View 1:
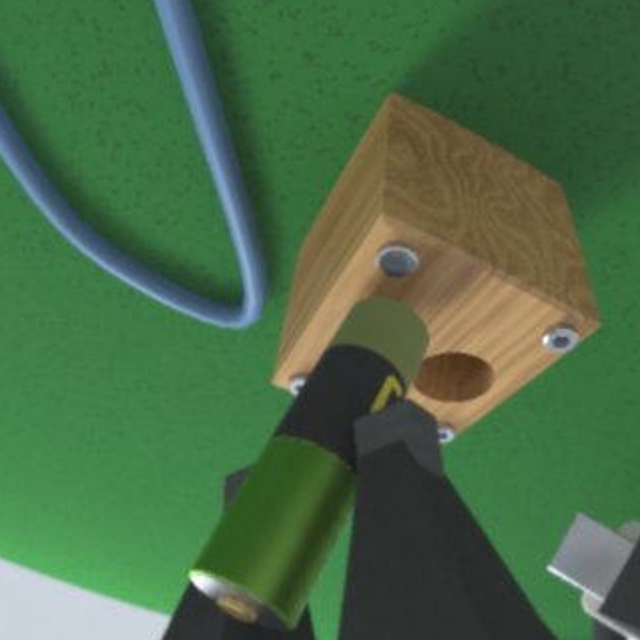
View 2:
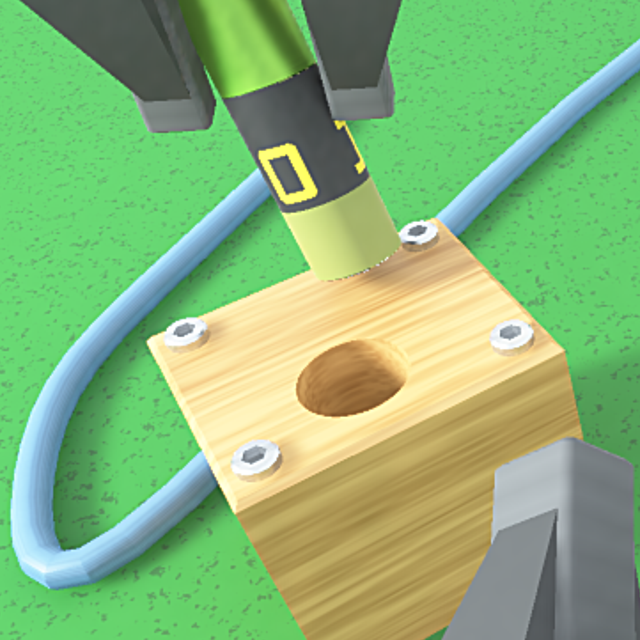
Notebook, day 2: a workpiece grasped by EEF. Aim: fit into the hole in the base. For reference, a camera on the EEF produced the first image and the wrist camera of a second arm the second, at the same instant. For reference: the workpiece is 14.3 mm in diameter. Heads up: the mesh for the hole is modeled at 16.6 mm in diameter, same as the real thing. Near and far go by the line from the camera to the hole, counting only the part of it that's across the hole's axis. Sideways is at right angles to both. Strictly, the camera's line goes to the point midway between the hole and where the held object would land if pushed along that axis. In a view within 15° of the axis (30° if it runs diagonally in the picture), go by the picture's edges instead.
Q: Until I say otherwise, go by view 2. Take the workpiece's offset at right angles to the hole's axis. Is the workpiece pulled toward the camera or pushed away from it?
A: pushed

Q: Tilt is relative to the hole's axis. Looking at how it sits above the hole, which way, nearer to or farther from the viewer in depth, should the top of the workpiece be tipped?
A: Toward the viewer

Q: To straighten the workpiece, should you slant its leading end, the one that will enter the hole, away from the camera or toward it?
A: away

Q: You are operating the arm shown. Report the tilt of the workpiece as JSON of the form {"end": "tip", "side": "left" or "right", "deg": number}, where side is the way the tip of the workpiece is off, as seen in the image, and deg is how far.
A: {"end": "tip", "side": "right", "deg": 6}

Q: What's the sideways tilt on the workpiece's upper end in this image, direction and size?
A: Left, 6°

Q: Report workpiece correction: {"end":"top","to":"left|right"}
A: {"end":"top","to":"right"}

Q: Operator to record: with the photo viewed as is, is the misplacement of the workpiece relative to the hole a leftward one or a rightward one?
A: Rightward

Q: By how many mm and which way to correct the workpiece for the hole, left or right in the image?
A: 7 mm left
